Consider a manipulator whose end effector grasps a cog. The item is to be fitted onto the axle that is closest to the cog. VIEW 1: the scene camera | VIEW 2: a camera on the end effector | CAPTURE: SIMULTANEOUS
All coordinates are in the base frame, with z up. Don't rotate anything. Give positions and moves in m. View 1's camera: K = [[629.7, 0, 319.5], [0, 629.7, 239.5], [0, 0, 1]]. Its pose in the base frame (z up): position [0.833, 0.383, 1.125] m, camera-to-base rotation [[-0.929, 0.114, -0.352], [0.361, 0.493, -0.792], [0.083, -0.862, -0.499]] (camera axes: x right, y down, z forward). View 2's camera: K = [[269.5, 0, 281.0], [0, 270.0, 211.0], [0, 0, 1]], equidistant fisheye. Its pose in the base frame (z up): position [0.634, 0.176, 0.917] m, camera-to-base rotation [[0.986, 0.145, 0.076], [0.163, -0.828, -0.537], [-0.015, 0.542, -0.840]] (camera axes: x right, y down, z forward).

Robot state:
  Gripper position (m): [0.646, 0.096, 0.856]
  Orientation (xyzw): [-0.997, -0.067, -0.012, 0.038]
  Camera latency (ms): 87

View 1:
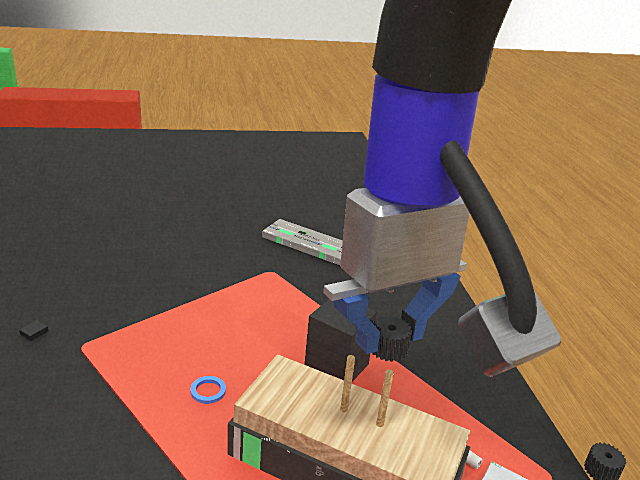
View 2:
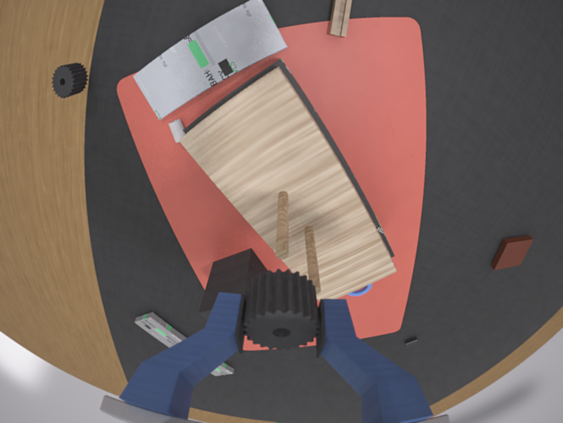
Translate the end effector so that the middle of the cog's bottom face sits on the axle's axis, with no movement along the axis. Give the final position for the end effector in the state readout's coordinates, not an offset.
[0.645, 0.101, 0.856]
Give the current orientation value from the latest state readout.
[-0.997, -0.067, -0.012, 0.038]
